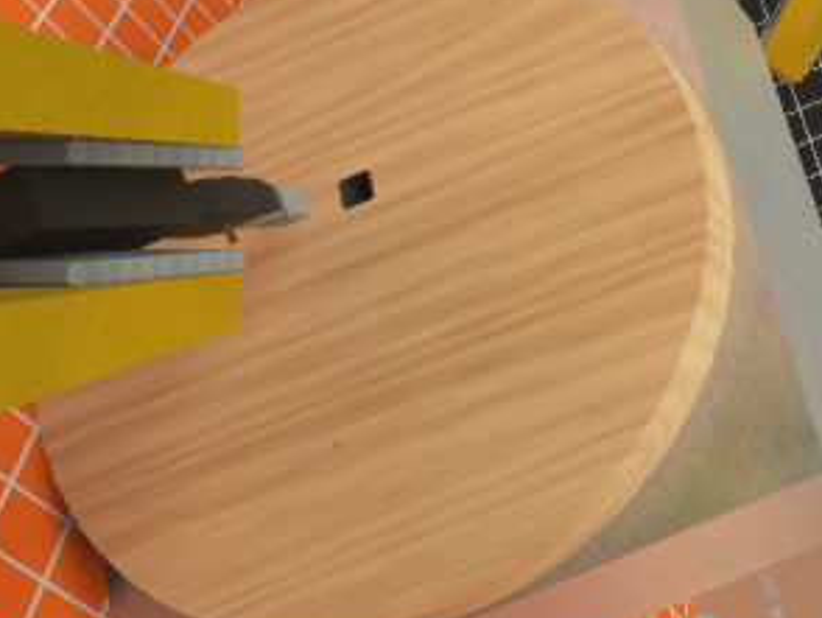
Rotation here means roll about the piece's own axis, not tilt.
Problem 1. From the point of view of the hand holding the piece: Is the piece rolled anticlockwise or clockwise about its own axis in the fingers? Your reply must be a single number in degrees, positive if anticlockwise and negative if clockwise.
+23
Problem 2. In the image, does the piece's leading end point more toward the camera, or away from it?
away
